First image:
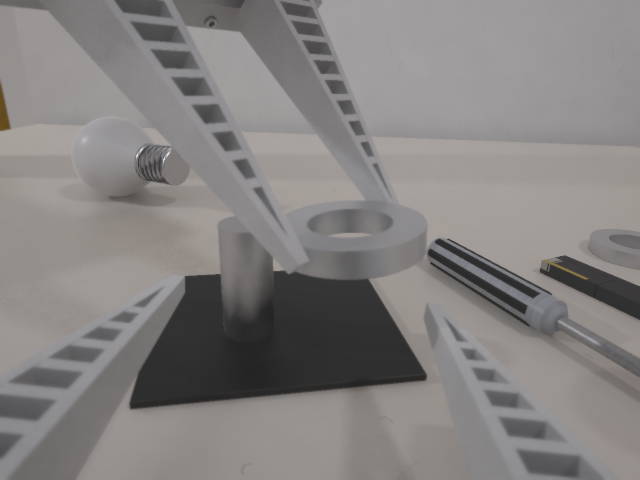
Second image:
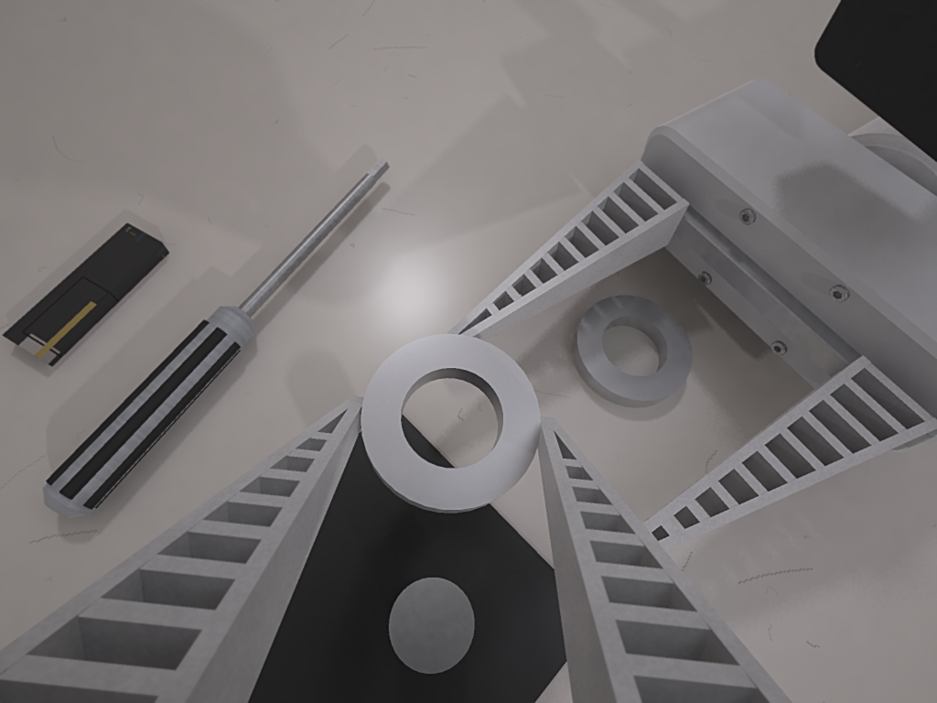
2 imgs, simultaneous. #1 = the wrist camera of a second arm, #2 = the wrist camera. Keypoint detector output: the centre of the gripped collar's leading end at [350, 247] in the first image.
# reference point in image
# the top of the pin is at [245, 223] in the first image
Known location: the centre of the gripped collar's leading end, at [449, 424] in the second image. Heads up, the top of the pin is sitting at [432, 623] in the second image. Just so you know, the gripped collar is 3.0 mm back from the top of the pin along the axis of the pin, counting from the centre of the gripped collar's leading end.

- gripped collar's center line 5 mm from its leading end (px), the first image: [350, 231]
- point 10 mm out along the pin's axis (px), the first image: [244, 195]
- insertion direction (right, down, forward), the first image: [-0.02, 0.93, 0.36]
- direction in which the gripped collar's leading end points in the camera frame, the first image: [0.05, 0.93, 0.36]
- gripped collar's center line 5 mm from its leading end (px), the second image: [451, 419]
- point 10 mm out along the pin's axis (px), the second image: [433, 625]
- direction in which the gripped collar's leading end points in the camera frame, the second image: [-0.12, 0.37, 0.92]
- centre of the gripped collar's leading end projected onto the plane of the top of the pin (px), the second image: [449, 428]
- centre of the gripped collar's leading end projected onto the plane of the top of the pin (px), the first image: [350, 257]
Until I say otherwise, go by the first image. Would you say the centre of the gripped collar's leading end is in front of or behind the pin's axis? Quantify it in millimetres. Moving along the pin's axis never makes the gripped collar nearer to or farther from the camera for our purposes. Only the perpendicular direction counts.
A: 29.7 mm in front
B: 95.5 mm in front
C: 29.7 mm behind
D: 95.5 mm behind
A
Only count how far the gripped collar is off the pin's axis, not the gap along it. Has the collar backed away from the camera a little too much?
No
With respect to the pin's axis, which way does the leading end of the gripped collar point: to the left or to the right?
right
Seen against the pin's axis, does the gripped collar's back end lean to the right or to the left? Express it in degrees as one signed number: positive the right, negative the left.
-4
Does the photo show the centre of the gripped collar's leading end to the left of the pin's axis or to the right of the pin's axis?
right
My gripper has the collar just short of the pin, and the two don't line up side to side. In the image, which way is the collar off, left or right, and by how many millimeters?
Right, 32.6 mm
